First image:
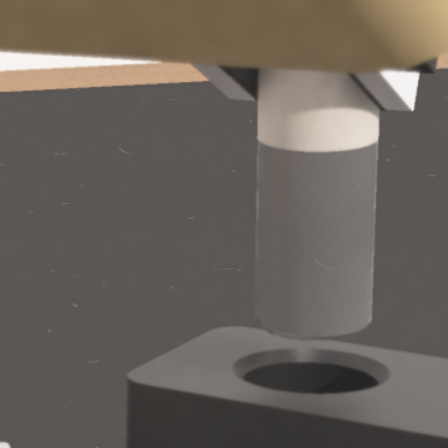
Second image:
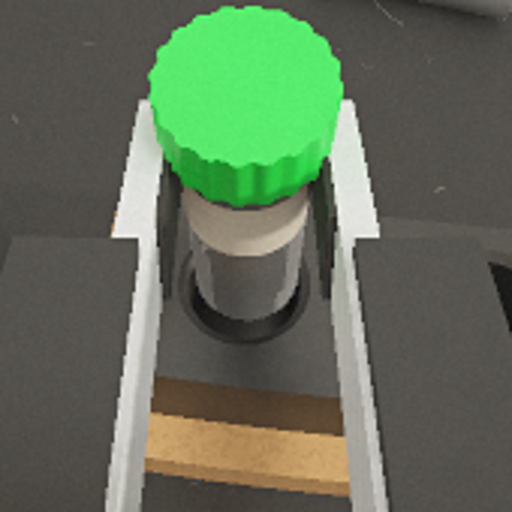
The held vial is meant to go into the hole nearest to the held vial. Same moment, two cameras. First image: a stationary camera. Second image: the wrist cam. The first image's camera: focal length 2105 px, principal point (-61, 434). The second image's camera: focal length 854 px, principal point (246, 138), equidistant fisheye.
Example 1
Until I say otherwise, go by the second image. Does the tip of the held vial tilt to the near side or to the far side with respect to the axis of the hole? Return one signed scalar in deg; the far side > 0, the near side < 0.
3
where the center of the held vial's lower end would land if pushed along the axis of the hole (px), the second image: (246, 291)
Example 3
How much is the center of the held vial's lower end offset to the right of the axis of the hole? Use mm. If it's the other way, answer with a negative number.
1
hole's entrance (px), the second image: (244, 283)
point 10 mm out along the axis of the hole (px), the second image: (244, 262)
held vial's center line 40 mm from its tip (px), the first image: (318, 94)
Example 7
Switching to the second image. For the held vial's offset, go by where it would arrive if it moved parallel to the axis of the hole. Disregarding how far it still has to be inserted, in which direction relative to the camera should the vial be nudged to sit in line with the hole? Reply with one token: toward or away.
away
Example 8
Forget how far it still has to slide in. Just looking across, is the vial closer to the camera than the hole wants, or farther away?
closer
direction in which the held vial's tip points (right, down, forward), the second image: [0.00, 0.51, 0.86]
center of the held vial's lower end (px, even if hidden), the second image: (246, 273)
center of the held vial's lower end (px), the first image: (312, 323)
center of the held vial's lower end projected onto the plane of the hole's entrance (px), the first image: (310, 373)
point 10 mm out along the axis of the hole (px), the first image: (313, 315)
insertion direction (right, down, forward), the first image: [0.01, 0.95, 0.32]
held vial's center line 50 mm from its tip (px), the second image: (246, 146)
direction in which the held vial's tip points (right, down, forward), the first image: [0.04, 0.93, 0.37]
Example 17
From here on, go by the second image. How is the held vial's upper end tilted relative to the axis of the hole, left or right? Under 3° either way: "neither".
neither
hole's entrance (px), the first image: (310, 370)
